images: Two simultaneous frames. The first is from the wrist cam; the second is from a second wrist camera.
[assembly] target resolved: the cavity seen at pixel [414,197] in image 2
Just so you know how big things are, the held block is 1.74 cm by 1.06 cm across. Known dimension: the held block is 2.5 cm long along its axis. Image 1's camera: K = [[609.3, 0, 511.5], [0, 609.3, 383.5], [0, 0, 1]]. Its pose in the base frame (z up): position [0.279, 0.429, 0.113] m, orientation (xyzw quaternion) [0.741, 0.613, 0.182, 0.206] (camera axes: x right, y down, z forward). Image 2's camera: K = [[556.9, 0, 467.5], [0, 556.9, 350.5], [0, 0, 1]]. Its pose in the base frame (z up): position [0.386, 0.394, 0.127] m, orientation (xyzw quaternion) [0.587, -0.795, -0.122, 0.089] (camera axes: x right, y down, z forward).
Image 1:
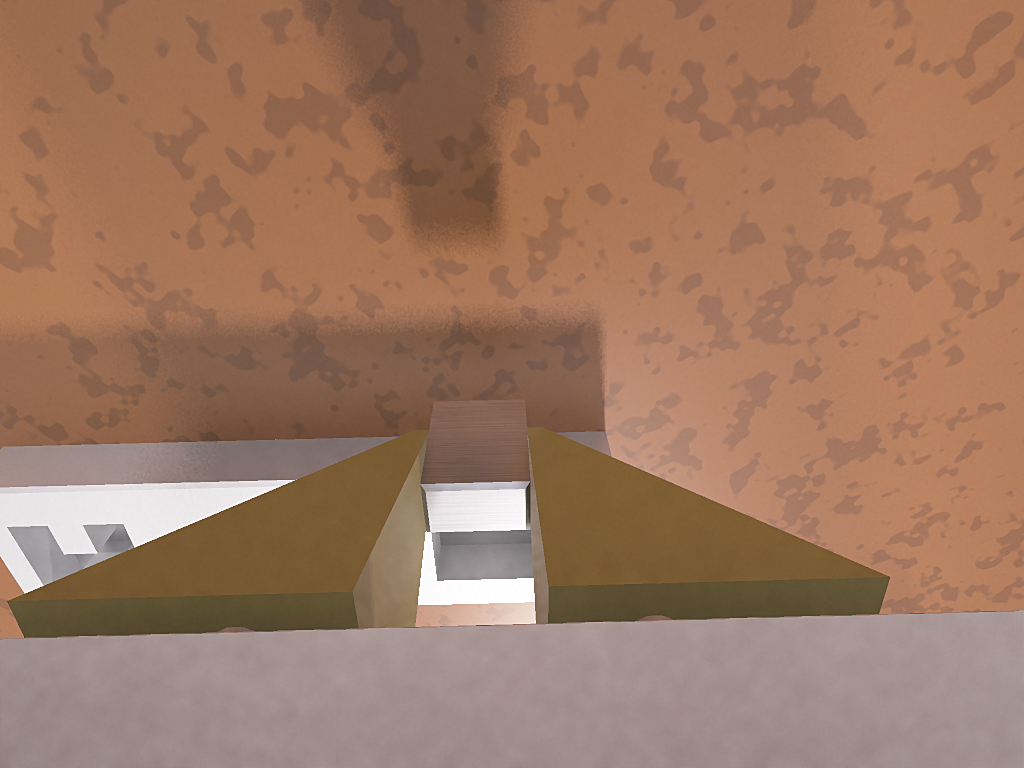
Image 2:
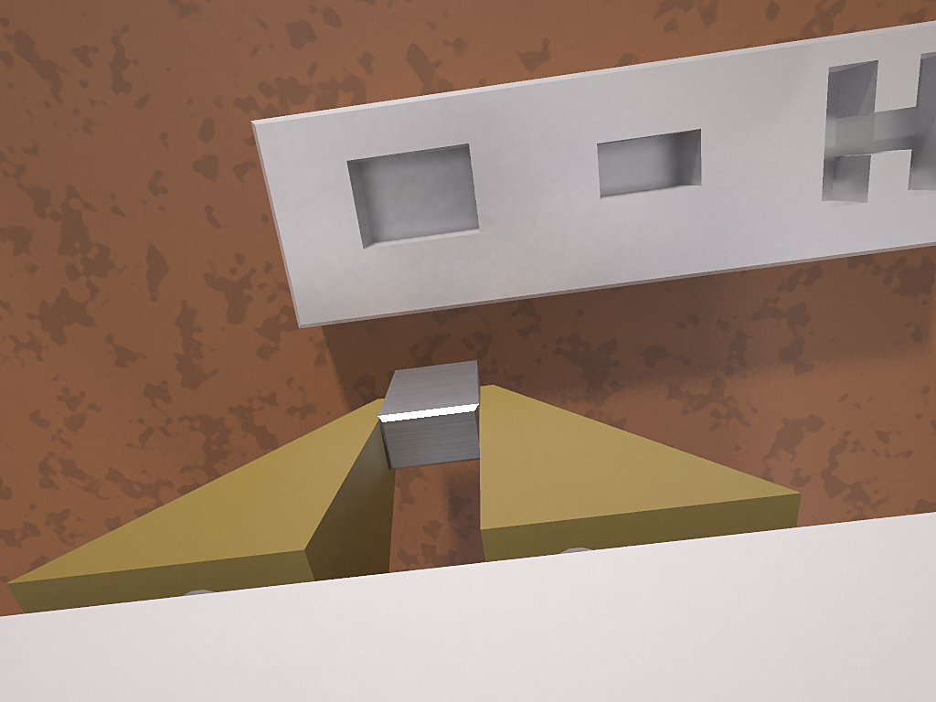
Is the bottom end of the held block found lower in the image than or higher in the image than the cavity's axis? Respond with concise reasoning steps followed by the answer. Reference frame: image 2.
Leading end at (439, 387), cavity at (414, 197)
Gap along the axis ≈ 1.8 mm
Pushed straight in, it lands at (440, 384)
Its miss has a component of 186.1 px down in the image
Scale that way ≈ 4.74 px/mm
Offset = 186.1 / 4.74 = 39.3 mm
Final answer: lower

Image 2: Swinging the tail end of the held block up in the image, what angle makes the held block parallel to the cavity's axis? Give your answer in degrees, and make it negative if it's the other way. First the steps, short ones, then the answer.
Leading end at (439, 387)
20 mm back along its center line: (434, 427)
If it were straight, that would be at (434, 427)
The difference has a component of 0.0 px down in the image
At about 5.06 px/mm, that's 0.0 / 5.06 = 0.0 mm
Its tail end leans asin(0.0 / 20) = 0° that way
Final answer: 0

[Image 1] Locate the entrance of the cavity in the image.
(485, 554)

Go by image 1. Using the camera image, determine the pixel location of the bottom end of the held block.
(480, 420)

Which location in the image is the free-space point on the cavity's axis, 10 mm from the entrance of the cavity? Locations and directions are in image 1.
(484, 589)

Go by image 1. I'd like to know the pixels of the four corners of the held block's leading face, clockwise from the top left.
(438, 402), (520, 400), (520, 437), (442, 439)

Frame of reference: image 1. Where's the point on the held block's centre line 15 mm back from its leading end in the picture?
(478, 470)

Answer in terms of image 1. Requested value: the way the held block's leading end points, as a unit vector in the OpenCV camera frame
[-0.02, -0.53, 0.85]

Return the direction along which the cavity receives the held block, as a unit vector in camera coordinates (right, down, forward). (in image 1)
[-0.02, -0.53, 0.85]

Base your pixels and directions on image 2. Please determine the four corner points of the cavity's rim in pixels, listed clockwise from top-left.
(346, 160), (468, 143), (480, 233), (363, 248)

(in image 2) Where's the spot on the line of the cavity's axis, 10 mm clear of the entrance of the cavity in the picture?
(409, 199)

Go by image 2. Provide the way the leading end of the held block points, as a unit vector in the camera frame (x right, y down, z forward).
[0.00, -0.30, 0.95]

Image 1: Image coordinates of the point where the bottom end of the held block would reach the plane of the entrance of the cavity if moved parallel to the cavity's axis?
(481, 415)

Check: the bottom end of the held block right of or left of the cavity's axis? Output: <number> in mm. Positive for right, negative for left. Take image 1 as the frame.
-1.9

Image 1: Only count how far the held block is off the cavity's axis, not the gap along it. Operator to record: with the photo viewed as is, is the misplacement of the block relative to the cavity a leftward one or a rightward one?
Leftward
